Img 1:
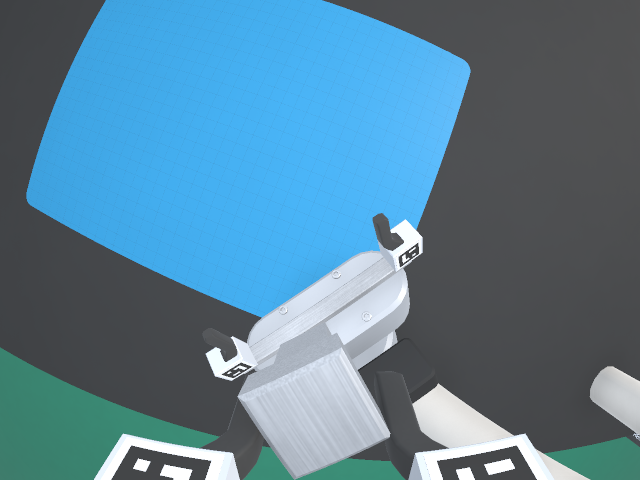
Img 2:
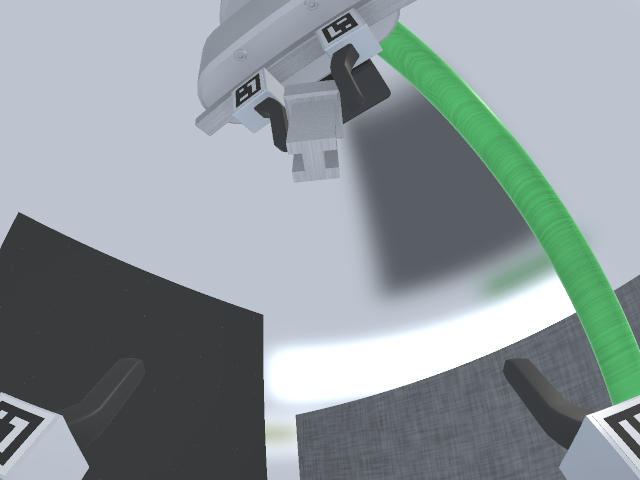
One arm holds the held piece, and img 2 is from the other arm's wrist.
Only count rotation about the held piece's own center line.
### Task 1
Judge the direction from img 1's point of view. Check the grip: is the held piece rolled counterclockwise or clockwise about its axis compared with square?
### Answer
counterclockwise
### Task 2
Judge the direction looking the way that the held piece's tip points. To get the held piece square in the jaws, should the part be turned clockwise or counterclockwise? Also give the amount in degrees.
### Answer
clockwise, 27.7°
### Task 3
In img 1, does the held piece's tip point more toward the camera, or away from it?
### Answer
away
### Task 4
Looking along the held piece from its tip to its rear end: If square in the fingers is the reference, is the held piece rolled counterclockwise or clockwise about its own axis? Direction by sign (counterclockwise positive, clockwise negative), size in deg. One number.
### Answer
-27.7
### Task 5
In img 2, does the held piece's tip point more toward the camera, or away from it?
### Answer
toward
